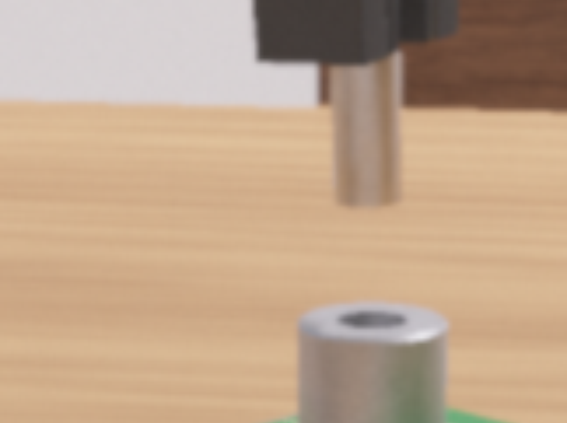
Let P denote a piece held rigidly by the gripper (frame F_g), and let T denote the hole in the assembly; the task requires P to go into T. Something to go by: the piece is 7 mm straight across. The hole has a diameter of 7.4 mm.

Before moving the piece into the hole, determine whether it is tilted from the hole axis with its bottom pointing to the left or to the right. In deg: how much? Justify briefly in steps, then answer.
Bottom at (368, 201)
10 mm back along its center line: (365, 103)
If it were straight, that would be at (368, 103)
The difference has a component of 3.1 px to the left
At about 9.96 px/mm, that's 3.1 / 9.96 = 0.3 mm
Its back end leans asin(0.3 / 10) = 2° that way, so its bottom points to the right
=> right, 2 degrees
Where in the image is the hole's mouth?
(372, 320)
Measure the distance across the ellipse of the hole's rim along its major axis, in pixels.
72 px
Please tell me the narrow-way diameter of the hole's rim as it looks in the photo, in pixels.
18 px
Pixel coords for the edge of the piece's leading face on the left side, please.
(333, 202)
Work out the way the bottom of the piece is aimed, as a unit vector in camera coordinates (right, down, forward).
[0.04, 0.97, 0.26]
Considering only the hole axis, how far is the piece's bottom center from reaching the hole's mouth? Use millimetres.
11.8 mm
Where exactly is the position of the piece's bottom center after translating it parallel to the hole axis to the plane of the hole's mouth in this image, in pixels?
(367, 313)
